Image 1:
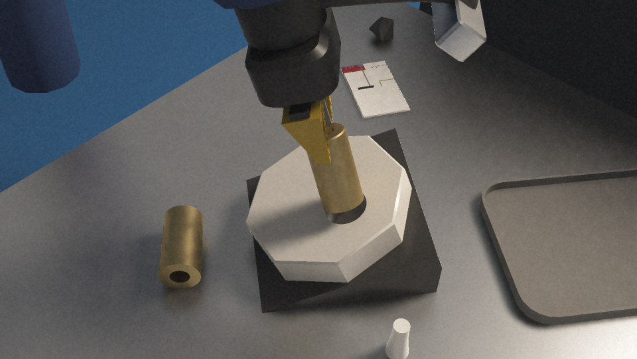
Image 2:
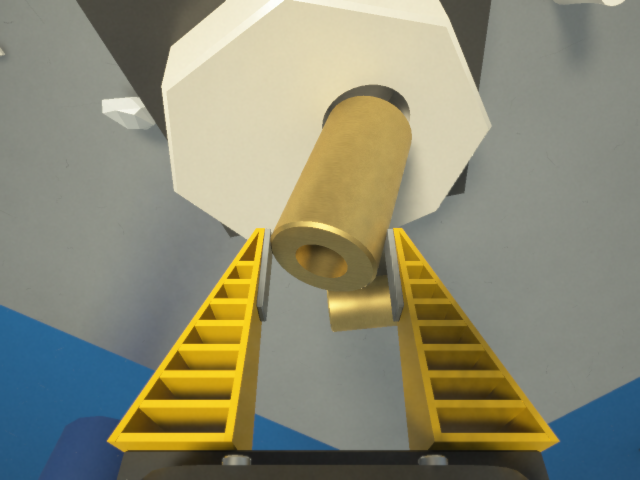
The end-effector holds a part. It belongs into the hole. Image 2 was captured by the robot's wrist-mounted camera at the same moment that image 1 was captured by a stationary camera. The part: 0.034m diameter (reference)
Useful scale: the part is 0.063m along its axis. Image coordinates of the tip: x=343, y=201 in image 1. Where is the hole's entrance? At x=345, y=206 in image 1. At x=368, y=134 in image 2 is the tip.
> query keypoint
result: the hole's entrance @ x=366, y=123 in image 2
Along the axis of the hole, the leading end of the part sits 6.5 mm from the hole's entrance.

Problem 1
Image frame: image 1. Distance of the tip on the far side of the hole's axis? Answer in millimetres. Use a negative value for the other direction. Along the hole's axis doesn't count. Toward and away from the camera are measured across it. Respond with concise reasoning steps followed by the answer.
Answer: Image 1: tip at x=343, y=201, hole at x=345, y=206
Image 2: tip at x=368, y=134, hole at x=366, y=123
Let g be the gap along the axis, d the offset away from image 1's camera, and s the offset to the right in image 1
s ≈ 0.0 mm
In image 1 it looks 4.3 mm out along the axis: 0.65 g + 0.76 d = 4.3
In image 2 it looks -0.1 mm across the axis (right is positive): -1.0 d - 0.09 s = -0.1
Solving: g = 6.5 mm, d = 0.1 mm
Final answer: 0.1
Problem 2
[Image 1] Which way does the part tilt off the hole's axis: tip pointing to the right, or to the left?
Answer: left
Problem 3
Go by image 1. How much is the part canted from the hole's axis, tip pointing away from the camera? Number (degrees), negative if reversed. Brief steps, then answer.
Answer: Tip at x=343, y=201
30 mm back along its center line: x=334, y=169
If it were straight, that would be at x=332, y=178
The difference has a component of 9.5 px further from the camera
At about 0.93 px/mm, that's 9.5 / 0.93 = 10.2 mm
Its rear end leans asin(10.2 / 30) = 20° that way, so its tip points nearer to the camera
Final answer: -20
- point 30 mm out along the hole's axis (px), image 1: x=334, y=183
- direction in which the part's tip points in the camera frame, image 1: [0.25, 0.86, 0.44]
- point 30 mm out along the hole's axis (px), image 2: x=378, y=177
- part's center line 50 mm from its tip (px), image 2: x=333, y=229
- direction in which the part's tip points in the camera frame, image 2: [0.29, -0.76, 0.58]
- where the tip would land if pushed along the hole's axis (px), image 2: x=365, y=124
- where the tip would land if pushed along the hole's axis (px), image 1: x=345, y=206
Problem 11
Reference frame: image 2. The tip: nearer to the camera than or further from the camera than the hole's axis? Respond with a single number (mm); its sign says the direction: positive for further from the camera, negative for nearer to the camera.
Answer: 0.1
